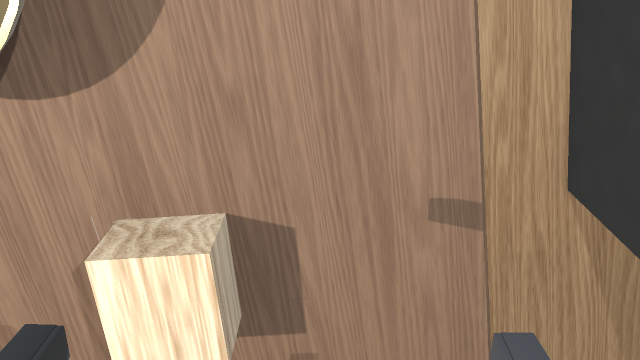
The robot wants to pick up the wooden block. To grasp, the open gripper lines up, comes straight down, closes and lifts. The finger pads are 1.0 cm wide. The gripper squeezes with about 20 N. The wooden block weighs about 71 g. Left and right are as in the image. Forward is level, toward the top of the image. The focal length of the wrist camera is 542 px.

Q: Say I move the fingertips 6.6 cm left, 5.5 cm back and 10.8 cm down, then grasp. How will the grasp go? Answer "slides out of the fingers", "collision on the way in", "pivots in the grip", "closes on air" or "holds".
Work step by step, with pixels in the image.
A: Open fingertips: [49, 284] and [270, 288]
Their height above the table: 1.8 cm
Way in: clear.
The fingers overlap it by 2.0 cm from their tips.
Width at the pads: 5.3 cm
Once gripped, the pads press on it about 5° from head-on.
Weight: about 71 g
Center of mass: [171, 290], 0.2 cm horizontally from the middle of where it's gripped
The pads can hold that.
Answer: holds

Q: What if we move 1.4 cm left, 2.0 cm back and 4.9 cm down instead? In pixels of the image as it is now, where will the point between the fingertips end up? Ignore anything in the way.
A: [250, 295]

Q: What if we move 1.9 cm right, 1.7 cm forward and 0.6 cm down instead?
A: [357, 274]

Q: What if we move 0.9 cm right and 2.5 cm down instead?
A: [315, 286]
